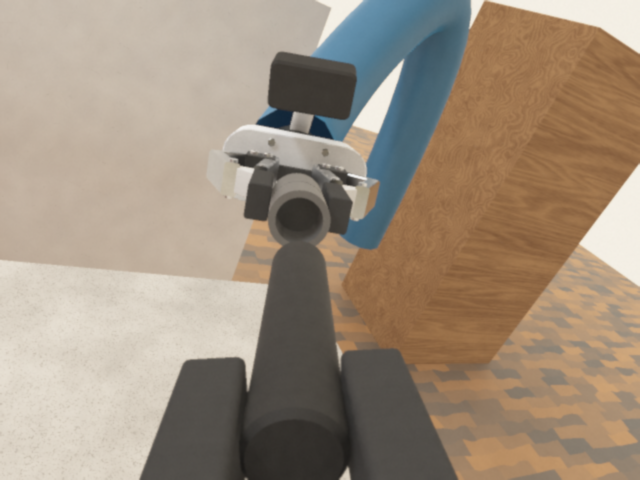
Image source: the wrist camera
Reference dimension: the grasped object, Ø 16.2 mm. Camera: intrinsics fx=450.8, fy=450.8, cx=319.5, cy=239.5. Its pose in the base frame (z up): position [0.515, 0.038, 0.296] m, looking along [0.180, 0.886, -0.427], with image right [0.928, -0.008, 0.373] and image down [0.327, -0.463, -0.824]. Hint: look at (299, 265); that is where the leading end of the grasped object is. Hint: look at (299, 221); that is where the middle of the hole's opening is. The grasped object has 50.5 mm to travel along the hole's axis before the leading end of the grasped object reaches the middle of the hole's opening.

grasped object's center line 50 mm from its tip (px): (296, 357)
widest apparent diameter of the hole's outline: 48 px
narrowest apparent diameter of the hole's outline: 46 px
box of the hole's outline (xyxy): [275, 197, 323, 243]
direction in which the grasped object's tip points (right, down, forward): [-0.04, -0.31, 0.95]
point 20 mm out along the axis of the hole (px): (301, 235)
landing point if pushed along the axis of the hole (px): (294, 221)
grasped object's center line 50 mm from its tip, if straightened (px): (307, 356)
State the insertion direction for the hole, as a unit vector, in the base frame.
[0.00, 0.98, -0.18]
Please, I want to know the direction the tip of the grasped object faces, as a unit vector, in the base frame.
[0.04, 0.99, -0.17]
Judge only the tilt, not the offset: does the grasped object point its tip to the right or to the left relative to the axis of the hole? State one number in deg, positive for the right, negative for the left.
+2
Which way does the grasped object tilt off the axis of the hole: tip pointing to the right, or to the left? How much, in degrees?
right, 2°
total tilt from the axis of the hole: 2°
